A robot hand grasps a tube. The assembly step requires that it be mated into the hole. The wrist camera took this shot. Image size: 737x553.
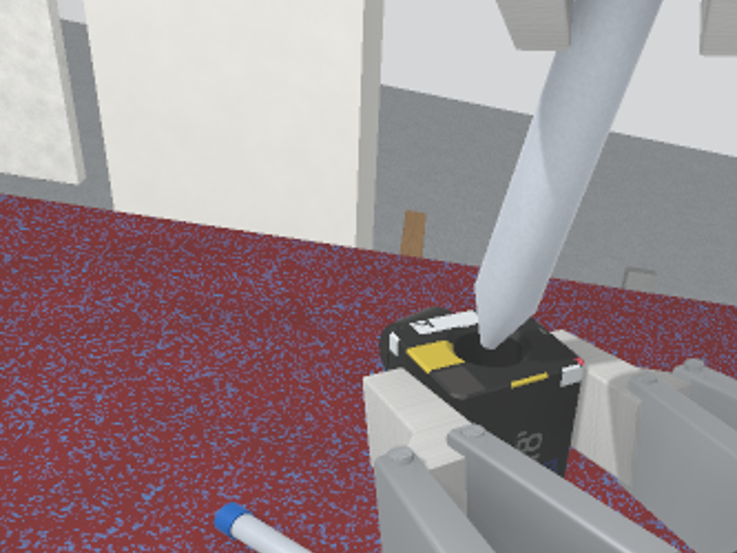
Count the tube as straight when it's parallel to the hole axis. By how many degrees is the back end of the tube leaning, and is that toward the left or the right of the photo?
13.5°, toward the right.
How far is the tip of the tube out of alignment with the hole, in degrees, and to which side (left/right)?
13.5 degrees, left
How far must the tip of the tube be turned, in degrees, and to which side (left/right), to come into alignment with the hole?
13.5 degrees, right
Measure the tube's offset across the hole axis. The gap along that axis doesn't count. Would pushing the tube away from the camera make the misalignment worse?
No
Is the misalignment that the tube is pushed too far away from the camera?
No
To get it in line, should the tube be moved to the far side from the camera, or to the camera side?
To the far side from the camera, 4 mm.
